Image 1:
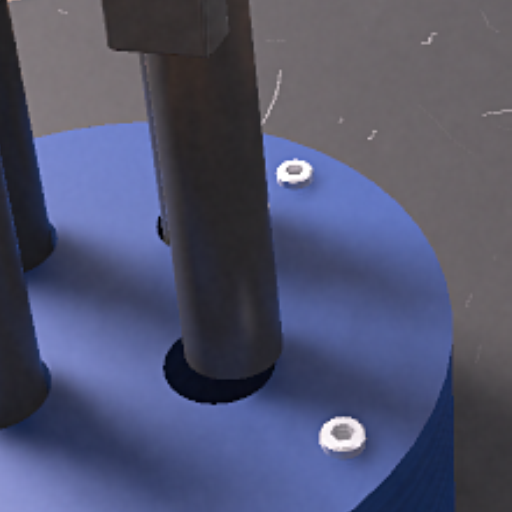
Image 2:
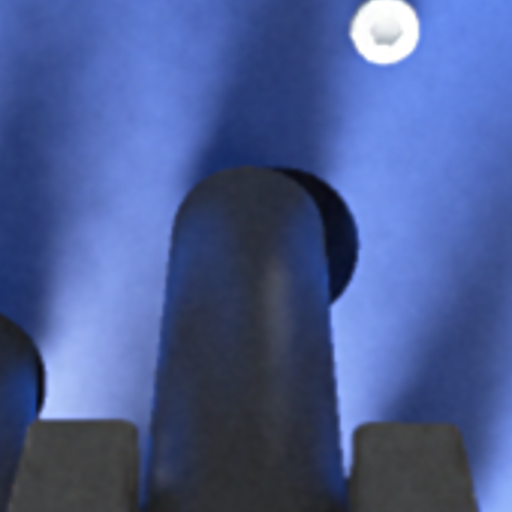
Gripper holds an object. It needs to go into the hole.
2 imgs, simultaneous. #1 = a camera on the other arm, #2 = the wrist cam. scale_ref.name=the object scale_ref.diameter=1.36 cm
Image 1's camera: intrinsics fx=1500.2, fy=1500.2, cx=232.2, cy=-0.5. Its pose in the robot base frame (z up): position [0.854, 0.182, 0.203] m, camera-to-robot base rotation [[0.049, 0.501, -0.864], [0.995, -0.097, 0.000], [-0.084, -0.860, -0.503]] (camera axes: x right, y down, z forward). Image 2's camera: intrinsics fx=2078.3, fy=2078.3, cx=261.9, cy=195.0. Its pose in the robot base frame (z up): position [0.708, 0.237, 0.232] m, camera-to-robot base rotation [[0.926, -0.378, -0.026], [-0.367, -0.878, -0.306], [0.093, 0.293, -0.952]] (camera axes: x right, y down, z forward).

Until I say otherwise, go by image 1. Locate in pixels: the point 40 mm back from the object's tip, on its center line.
[204, 90]
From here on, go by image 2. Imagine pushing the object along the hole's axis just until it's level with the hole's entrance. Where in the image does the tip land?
[246, 235]
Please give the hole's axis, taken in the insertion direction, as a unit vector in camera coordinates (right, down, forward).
[-0.09, -0.29, 0.95]
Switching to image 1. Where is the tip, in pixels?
[233, 347]
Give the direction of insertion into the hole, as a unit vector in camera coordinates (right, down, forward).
[0.08, 0.86, 0.50]
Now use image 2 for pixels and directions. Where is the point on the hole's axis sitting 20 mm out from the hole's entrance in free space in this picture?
[298, 328]
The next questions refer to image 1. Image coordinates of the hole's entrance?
[219, 362]
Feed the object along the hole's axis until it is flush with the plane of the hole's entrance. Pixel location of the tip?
[234, 352]
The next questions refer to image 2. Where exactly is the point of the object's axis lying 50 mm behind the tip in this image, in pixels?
[244, 506]
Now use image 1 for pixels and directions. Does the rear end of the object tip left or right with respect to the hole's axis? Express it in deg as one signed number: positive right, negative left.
0
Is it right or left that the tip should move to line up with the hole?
left
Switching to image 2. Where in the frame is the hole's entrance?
[274, 249]
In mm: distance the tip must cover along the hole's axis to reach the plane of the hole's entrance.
0.8 mm
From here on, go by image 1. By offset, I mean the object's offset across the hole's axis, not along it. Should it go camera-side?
Yes.
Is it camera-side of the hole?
No.
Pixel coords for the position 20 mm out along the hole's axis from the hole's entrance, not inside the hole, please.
[205, 248]
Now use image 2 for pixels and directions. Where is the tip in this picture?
[247, 238]
